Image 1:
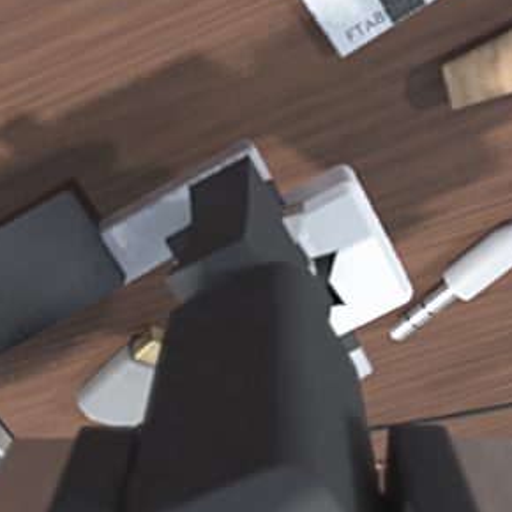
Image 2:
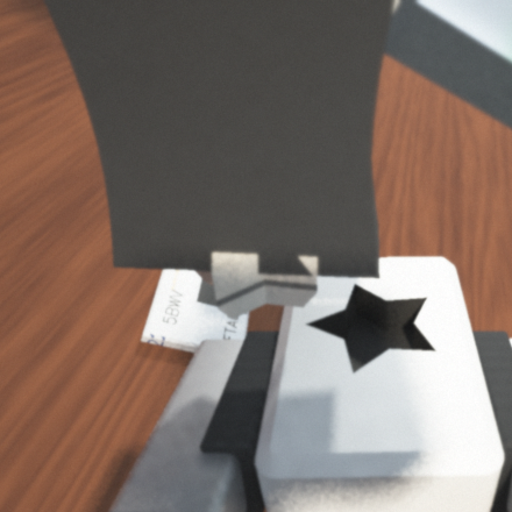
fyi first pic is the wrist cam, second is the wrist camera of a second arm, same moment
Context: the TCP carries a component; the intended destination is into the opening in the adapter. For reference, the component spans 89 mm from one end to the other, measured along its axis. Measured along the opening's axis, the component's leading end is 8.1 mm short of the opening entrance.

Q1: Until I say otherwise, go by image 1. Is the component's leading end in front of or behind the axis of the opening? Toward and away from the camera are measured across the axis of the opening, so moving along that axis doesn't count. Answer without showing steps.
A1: In front
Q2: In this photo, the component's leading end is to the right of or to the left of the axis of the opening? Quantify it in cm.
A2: 0.71 cm left
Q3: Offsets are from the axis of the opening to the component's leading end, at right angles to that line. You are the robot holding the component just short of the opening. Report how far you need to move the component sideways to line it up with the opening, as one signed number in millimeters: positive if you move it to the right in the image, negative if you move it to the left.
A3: +7.1 mm
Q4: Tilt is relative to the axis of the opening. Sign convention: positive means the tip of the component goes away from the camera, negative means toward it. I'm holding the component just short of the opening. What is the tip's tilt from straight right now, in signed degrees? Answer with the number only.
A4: -4
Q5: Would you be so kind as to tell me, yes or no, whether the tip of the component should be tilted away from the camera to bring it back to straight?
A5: Yes
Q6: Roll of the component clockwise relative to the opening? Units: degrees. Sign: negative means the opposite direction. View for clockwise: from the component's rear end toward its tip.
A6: +1
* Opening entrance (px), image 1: (301, 286)
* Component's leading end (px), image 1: (263, 232)
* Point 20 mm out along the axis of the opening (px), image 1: (306, 325)
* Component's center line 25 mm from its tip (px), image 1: (263, 289)
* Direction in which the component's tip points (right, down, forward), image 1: [0.01, -0.49, 0.87]
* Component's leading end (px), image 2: (260, 283)
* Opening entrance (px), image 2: (375, 323)
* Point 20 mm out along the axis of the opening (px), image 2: (376, 213)
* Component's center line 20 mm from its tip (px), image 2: (248, 160)
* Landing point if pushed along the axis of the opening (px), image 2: (267, 324)
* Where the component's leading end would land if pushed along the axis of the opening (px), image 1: (263, 219)
